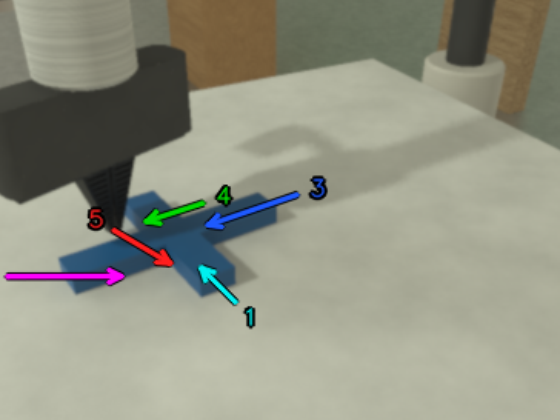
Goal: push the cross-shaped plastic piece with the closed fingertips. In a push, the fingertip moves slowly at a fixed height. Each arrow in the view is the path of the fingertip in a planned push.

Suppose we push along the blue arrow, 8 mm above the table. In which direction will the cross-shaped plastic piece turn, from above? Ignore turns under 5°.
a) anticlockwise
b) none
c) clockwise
b
